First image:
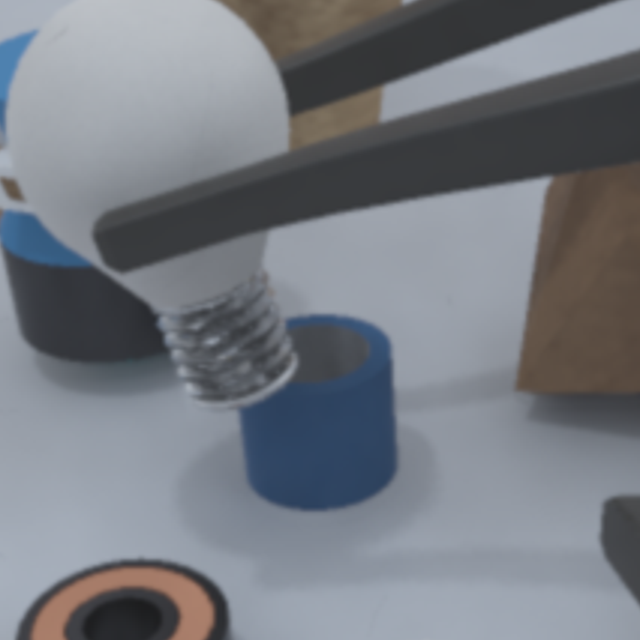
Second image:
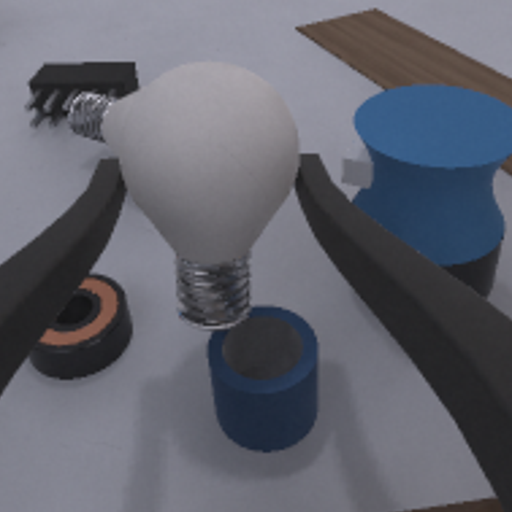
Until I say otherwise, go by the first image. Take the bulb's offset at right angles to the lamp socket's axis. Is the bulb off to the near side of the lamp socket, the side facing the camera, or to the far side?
near
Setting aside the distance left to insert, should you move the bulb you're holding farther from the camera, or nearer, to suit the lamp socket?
Farther
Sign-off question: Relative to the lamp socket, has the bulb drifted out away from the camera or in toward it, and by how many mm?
In toward the camera, 9.6 mm
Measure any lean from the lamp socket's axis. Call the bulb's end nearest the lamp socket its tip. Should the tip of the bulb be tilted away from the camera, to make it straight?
Yes
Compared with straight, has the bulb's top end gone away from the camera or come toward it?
Away
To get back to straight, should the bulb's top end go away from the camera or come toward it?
Toward
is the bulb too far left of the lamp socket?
yes
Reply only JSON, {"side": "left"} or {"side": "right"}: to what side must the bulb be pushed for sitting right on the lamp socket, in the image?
{"side": "right"}
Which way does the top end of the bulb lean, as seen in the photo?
Left
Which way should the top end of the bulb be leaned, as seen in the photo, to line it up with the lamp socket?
Right
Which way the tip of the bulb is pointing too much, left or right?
It points too much to the right.
